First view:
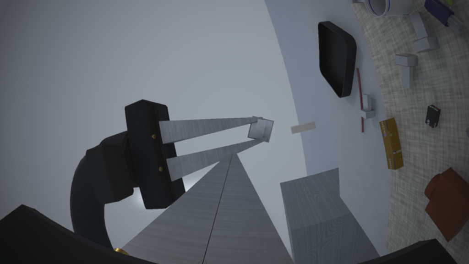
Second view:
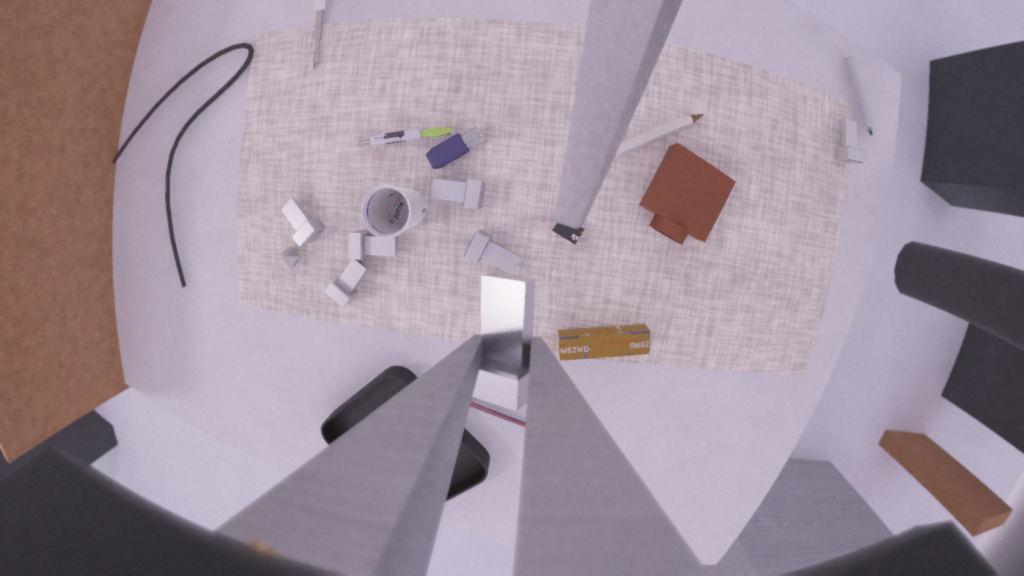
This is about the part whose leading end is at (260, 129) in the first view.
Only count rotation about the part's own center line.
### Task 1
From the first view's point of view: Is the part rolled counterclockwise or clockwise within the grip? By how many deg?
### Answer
27° clockwise
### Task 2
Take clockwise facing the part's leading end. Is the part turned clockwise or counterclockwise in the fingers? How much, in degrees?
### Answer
27° clockwise
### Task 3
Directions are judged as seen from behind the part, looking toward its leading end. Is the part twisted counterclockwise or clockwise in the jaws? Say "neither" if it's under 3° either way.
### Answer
Counterclockwise
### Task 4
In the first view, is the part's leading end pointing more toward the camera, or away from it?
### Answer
Toward
